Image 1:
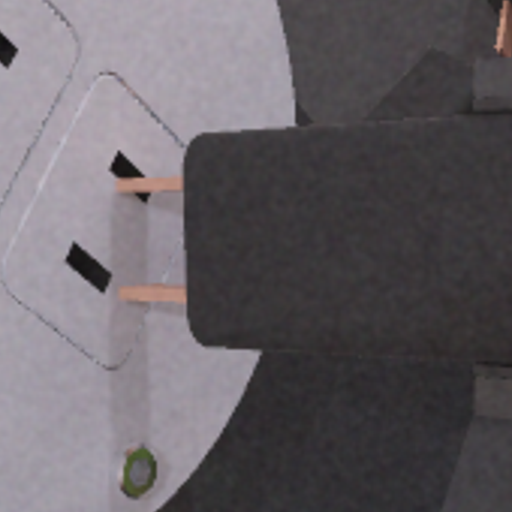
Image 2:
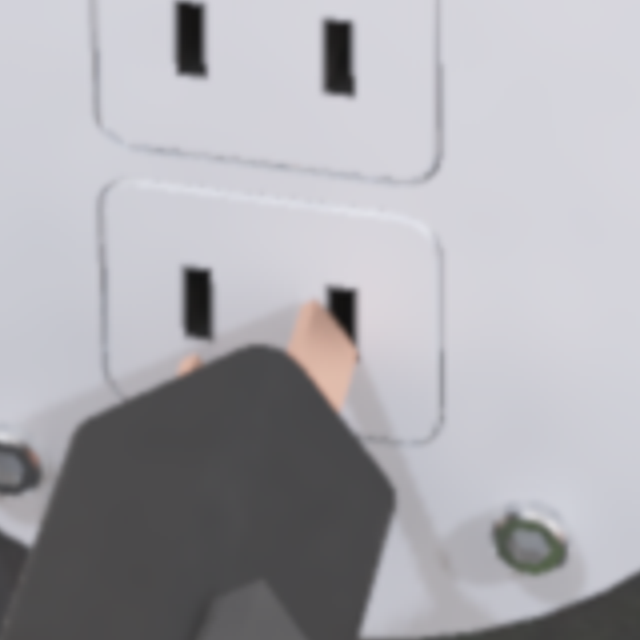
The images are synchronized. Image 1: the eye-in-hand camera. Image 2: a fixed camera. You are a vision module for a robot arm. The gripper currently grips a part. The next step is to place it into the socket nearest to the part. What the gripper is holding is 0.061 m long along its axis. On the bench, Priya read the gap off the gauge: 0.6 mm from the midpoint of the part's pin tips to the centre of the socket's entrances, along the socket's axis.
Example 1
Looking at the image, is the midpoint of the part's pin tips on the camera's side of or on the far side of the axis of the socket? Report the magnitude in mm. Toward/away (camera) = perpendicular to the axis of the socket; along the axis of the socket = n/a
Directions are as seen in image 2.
far side, 4 mm

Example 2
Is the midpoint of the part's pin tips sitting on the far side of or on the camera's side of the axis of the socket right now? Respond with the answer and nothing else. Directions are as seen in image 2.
far side

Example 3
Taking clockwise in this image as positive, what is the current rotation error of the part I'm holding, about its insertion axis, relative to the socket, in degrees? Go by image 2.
-33.9°

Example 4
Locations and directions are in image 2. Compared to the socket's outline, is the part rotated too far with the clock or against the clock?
against

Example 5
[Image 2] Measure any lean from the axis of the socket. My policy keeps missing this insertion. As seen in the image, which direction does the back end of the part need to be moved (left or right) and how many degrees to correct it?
Left, 3.1 degrees

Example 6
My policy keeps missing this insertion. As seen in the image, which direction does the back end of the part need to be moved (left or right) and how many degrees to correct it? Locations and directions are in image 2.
Left, 3.1 degrees

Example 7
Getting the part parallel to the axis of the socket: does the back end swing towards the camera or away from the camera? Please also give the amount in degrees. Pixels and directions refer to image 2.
away, 1.1°
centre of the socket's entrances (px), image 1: (110, 222)
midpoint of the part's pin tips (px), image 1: (133, 238)
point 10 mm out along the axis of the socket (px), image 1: (171, 225)
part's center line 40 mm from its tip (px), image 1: (420, 237)
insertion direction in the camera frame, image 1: [-0.87, -0.02, 0.50]
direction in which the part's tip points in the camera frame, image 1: [-0.88, 0.03, 0.47]
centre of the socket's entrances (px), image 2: (270, 313)
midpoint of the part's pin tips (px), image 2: (270, 353)
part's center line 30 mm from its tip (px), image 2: (202, 566)
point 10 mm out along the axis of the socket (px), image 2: (241, 380)
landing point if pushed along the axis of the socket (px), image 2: (272, 350)
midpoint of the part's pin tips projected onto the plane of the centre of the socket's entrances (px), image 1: (129, 238)
